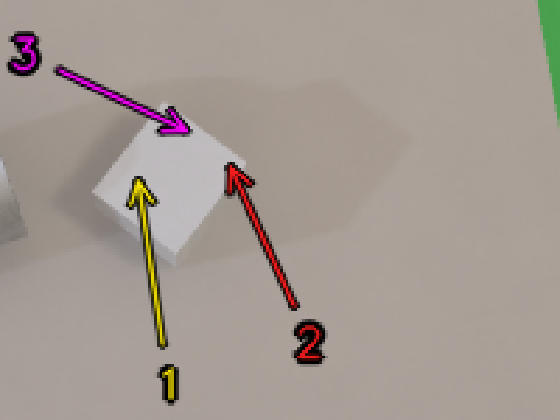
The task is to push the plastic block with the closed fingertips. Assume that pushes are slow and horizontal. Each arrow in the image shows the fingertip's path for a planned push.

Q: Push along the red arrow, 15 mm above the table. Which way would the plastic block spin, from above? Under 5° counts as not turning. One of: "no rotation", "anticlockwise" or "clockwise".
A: anticlockwise
